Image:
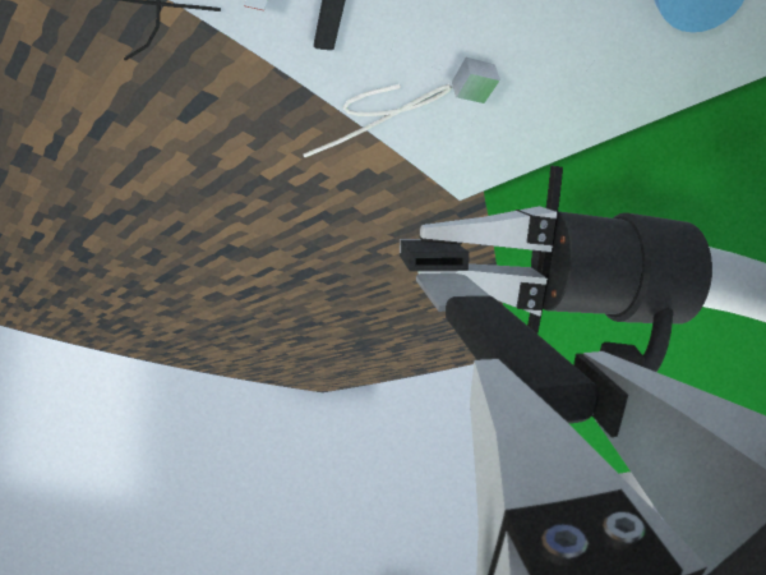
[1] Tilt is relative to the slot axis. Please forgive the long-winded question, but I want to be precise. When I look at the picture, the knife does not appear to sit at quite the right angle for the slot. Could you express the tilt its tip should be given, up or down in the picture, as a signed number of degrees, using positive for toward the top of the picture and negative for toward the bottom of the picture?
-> +2°
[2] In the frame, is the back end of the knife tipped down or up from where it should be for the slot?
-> up
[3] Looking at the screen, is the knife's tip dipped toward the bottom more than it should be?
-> Yes
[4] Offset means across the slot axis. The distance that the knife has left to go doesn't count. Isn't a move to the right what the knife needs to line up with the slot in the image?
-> Yes
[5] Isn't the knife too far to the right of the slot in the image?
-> No
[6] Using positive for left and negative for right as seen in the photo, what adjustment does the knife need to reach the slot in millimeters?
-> -6 mm
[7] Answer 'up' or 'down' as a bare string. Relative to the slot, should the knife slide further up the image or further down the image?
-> up
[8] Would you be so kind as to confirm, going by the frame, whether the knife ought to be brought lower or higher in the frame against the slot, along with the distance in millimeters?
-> Higher, 1 mm
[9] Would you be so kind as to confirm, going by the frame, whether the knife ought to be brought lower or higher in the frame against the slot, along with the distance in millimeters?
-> Higher, 1 mm
